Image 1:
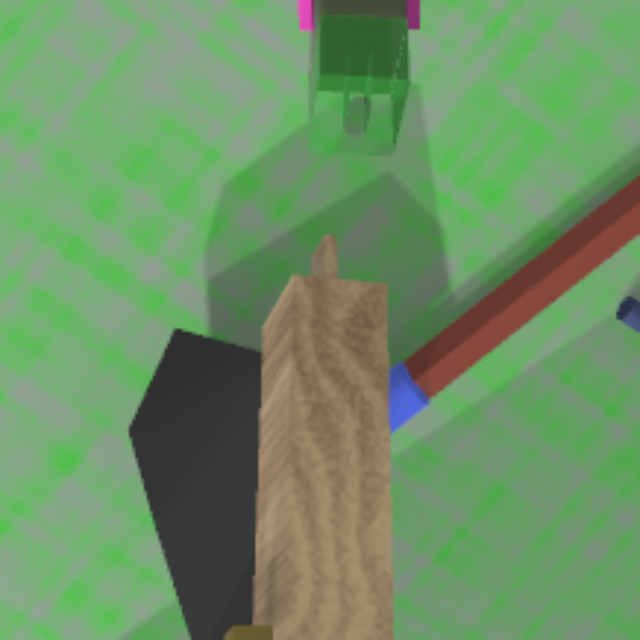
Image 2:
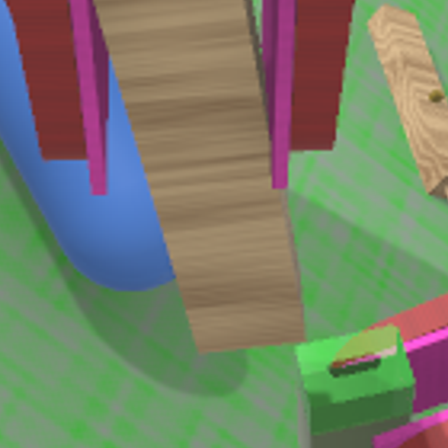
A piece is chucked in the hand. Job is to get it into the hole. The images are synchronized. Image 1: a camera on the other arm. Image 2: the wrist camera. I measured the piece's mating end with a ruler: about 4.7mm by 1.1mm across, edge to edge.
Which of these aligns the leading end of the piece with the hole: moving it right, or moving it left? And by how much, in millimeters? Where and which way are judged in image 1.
right, 2.7 mm
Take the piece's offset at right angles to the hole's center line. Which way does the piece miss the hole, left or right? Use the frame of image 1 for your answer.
left
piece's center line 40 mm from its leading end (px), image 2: (195, 79)
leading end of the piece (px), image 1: (324, 246)
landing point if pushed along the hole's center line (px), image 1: (324, 180)
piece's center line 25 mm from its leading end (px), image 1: (321, 583)
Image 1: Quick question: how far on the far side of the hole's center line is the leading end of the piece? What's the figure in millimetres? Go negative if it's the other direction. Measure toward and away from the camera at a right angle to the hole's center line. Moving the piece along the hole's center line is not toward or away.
9.0
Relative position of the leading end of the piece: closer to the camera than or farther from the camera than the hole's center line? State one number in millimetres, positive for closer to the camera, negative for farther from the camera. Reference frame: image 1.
-9.0
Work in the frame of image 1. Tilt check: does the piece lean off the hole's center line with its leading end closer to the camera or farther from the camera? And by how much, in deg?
closer, 5°
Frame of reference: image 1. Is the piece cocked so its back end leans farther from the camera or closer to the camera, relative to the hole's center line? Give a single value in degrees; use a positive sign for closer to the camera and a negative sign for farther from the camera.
-5
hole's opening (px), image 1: (357, 116)
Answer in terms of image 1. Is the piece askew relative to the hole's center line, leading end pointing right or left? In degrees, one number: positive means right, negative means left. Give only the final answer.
0
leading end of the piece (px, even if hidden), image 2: (256, 338)
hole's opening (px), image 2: (354, 365)
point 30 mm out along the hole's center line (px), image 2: (359, 188)
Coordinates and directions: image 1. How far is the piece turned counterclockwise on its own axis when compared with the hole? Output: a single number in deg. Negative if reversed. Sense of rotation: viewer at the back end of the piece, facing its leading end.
-9
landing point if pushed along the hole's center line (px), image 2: (258, 370)
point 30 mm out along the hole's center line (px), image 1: (363, 506)
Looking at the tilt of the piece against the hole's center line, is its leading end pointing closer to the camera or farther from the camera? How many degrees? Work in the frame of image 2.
farther, 1°
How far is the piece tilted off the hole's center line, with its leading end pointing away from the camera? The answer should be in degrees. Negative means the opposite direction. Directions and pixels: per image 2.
1
